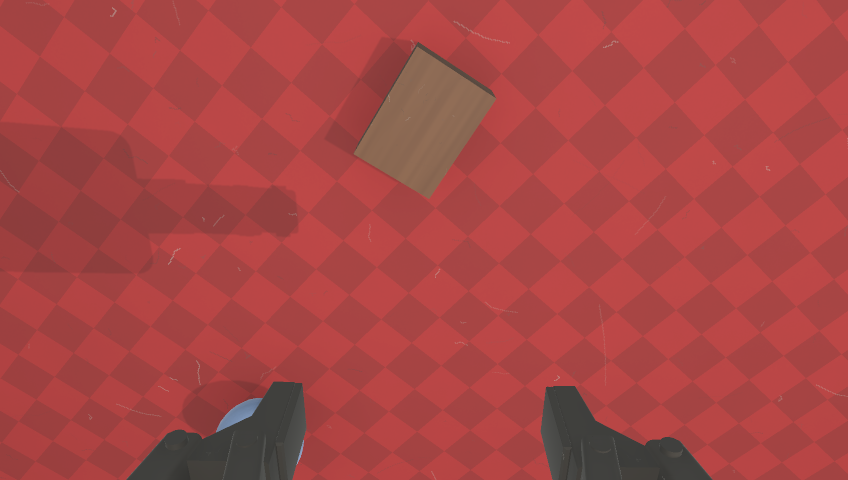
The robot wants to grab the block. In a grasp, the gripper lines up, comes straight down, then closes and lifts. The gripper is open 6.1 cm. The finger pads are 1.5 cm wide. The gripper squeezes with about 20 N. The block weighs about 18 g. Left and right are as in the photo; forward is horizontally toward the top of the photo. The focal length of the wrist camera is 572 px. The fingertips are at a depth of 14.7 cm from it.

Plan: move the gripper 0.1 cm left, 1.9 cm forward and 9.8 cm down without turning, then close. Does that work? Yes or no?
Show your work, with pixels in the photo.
Open fingertips: [346, 202] and [500, 204]
Their height above the table: 2.3 cm
Way in: clear.
Between the pads: nothing. They close 0.5 cm short of it.
Answer: No
